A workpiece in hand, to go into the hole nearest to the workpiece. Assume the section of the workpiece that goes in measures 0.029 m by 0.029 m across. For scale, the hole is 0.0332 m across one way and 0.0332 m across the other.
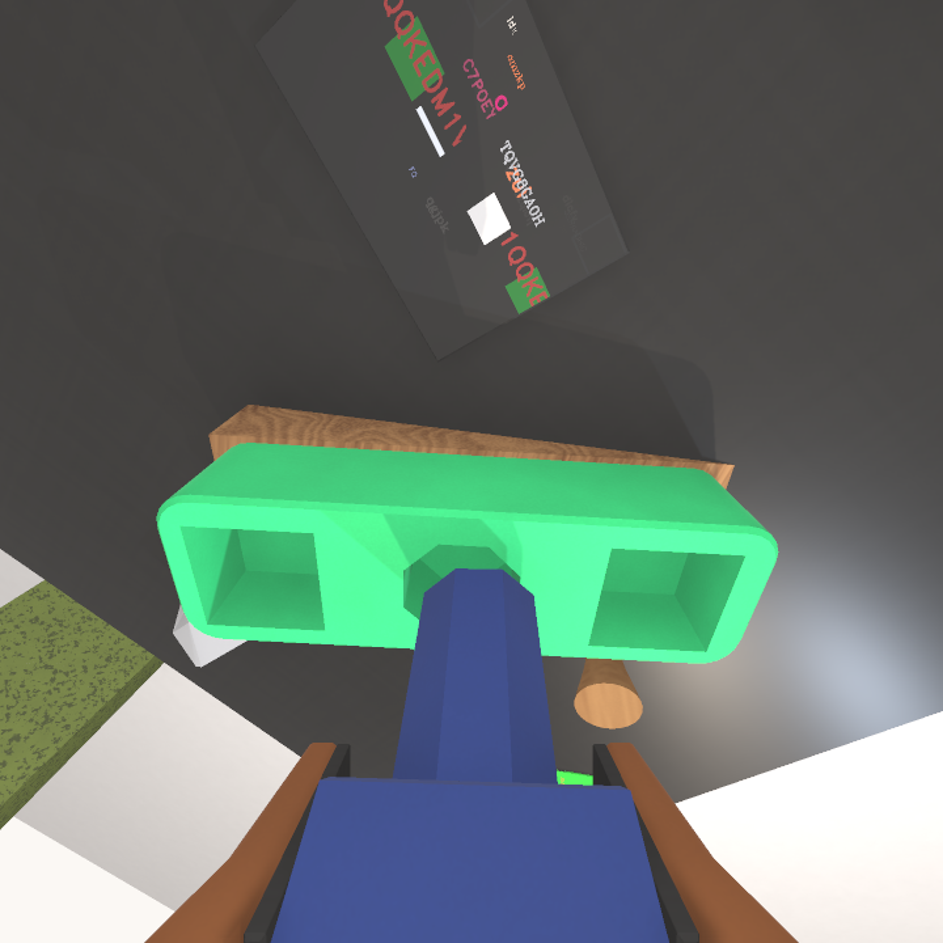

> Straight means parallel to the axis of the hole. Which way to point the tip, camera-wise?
Away from the camera.
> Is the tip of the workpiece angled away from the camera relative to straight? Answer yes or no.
no
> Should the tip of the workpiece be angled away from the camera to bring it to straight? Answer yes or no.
yes
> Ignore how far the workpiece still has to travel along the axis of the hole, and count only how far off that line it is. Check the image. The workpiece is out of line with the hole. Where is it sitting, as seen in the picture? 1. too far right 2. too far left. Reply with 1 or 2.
1
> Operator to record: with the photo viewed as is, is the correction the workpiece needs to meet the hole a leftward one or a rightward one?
Leftward
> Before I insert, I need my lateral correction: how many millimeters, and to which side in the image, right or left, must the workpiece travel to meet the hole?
5.1 mm, left
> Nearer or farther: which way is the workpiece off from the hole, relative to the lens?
Nearer
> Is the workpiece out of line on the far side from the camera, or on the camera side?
On the camera side, 1.7 mm.
